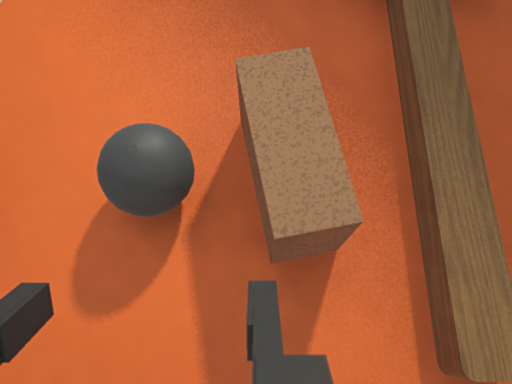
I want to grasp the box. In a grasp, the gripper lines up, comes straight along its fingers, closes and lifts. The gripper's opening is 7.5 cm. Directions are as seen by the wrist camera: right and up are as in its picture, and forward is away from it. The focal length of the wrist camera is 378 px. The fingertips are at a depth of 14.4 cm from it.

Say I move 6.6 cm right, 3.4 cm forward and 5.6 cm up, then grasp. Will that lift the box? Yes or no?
Yes

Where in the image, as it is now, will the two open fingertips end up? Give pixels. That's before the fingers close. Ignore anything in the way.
[230, 158] and [389, 157]

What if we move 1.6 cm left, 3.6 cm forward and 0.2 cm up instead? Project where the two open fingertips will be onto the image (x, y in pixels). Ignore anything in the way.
[58, 272] and [215, 271]
